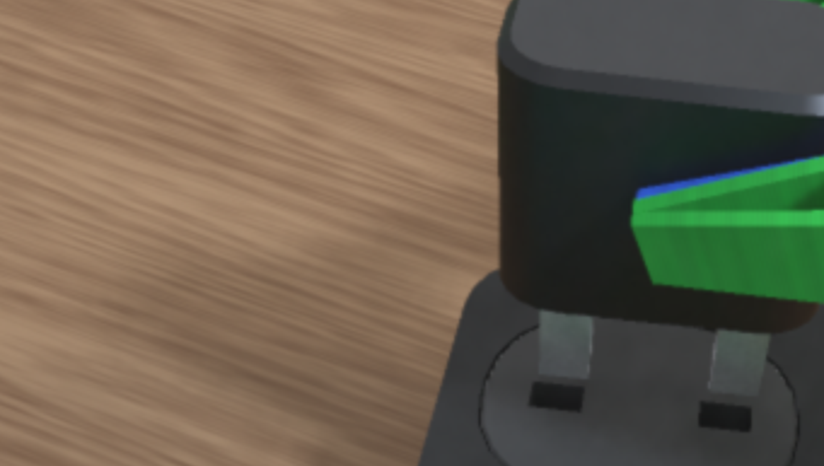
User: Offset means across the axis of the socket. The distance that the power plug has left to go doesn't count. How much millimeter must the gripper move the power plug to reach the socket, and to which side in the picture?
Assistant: 0.7 mm to the left

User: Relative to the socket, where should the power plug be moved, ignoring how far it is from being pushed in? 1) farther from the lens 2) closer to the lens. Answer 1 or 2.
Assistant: 2

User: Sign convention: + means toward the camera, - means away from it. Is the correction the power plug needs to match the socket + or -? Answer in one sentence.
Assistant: The correction is +.

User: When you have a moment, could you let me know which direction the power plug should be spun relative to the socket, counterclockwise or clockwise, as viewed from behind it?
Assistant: Clockwise

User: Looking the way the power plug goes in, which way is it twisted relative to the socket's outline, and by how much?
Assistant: Counterclockwise, 2°
